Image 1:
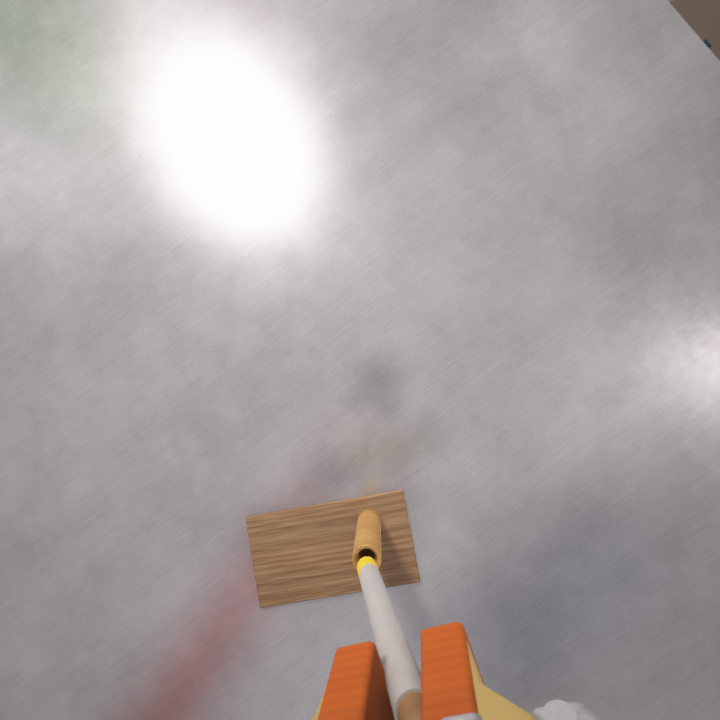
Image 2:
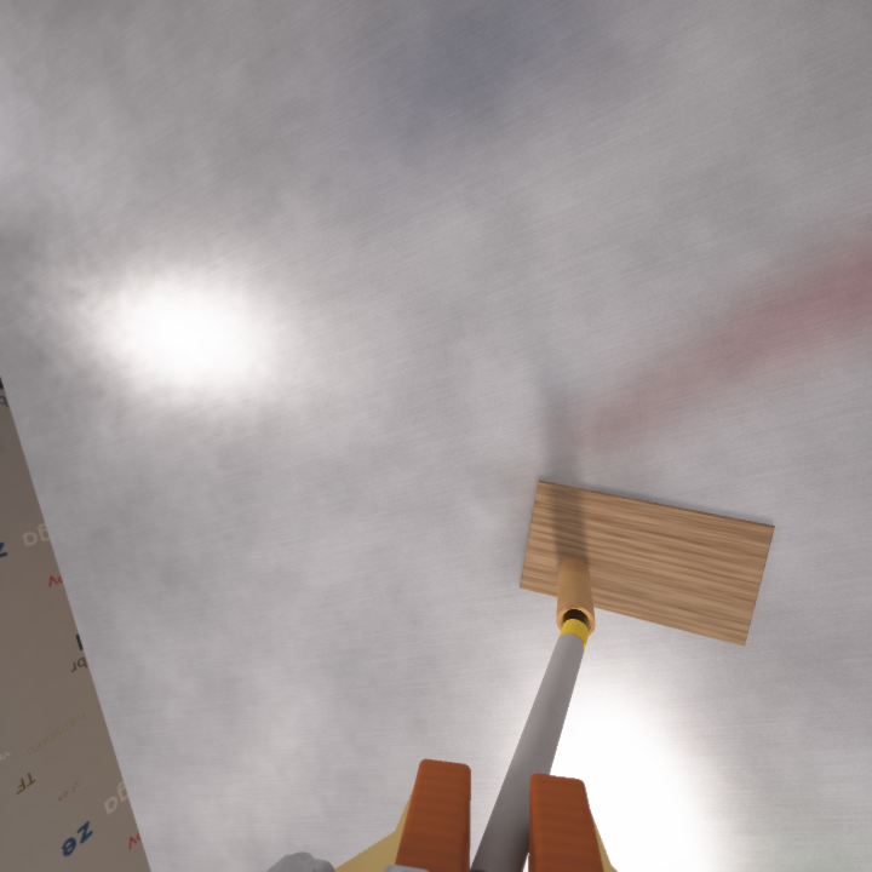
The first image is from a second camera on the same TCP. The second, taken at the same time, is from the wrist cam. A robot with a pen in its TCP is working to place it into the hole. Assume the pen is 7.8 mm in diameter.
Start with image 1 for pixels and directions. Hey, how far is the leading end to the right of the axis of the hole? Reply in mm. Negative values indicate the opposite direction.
0

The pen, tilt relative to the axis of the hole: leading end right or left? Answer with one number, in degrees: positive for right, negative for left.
-8

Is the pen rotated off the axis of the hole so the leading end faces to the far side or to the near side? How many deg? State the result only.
Far side, 8 degrees

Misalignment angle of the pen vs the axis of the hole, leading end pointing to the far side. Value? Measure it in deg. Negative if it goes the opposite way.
+8
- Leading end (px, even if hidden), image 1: (366, 566)
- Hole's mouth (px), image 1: (366, 559)
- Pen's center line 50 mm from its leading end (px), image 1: (389, 635)
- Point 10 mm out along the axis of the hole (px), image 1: (365, 572)
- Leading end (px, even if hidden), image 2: (576, 629)
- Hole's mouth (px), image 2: (575, 622)
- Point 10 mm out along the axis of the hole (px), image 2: (576, 639)
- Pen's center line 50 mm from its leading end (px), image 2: (533, 758)
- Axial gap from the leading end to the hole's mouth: 5 mm
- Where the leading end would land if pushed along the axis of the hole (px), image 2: (575, 621)
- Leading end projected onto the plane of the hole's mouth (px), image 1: (366, 560)
